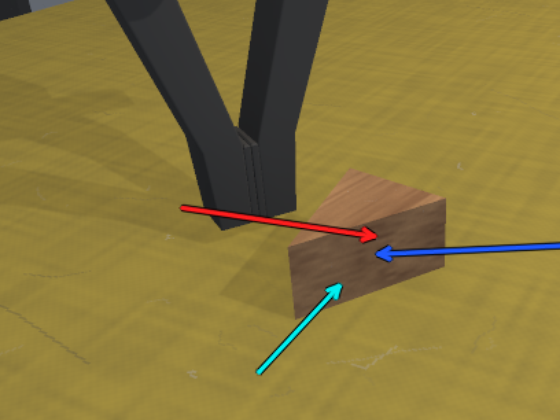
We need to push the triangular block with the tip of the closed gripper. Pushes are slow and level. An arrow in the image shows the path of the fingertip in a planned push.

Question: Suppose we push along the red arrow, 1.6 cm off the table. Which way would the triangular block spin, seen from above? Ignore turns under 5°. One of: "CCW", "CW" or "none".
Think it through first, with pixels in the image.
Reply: The push goes from (182, 207) to (373, 236).
In the image, it goes mostly right.
The center of mass is at (364, 237). Projected to the push's height, it's at (364, 222).
The push's line passes below the center of mass.
Pushing right, below the center of mass, turns it counterclockwise.
Answer: CCW
